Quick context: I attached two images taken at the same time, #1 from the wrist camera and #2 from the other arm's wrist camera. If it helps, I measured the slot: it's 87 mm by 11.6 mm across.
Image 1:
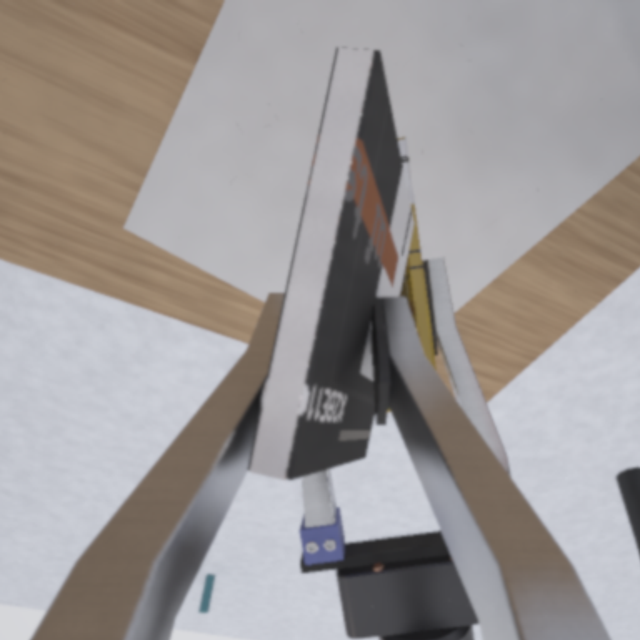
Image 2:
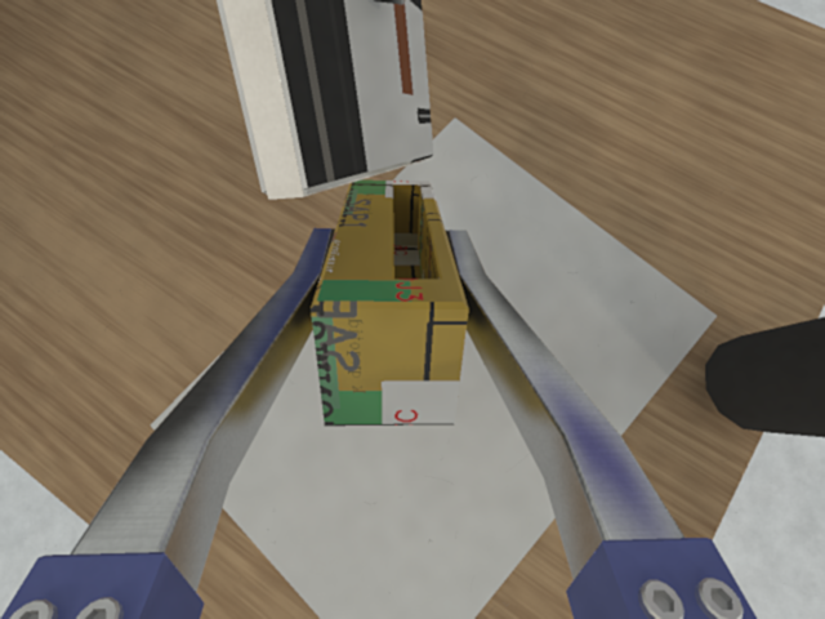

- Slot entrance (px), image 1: (394, 267)
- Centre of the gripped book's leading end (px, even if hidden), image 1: (378, 338)
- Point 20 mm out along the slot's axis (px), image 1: (396, 259)
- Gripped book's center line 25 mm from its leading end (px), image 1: (366, 324)
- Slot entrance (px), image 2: (410, 218)
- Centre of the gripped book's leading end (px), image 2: (377, 171)
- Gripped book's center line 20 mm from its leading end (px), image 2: (365, 84)
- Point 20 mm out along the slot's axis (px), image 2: (412, 157)
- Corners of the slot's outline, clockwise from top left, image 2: (393, 182), (420, 183), (440, 278), (394, 278)
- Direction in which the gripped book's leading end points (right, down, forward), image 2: [0.10, 0.92, 0.38]
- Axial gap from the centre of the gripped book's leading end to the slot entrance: 21.8 mm
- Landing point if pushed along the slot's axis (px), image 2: (378, 250)
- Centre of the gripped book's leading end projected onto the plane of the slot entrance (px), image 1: (377, 339)
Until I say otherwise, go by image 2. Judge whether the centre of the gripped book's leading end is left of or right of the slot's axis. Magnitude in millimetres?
Left, 9.9 mm
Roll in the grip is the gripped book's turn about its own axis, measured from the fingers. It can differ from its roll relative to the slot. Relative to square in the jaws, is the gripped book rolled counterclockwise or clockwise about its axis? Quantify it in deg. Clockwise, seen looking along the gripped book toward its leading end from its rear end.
Clockwise, 10°
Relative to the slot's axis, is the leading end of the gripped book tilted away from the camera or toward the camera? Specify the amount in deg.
Toward, 10°
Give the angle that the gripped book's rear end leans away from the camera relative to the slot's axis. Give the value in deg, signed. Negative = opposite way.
10
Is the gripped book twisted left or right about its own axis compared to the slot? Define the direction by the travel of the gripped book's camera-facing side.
Left
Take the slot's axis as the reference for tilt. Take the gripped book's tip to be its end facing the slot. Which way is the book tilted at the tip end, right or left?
Right
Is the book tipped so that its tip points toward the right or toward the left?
Its tip points toward the right.
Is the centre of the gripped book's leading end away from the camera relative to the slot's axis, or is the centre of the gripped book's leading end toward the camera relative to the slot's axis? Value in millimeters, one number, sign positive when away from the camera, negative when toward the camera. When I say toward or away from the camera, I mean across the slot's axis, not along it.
-26.7
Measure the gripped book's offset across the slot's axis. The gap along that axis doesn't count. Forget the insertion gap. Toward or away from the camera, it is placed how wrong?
Too much toward the camera
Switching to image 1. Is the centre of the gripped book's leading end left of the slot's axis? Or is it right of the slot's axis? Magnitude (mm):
Left, 6.4 mm
